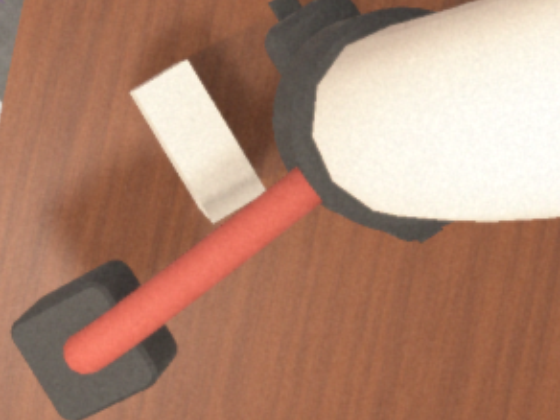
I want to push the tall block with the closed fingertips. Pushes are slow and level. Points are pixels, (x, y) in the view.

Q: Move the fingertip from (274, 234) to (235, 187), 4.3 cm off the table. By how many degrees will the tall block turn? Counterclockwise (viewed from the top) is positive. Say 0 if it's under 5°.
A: 0
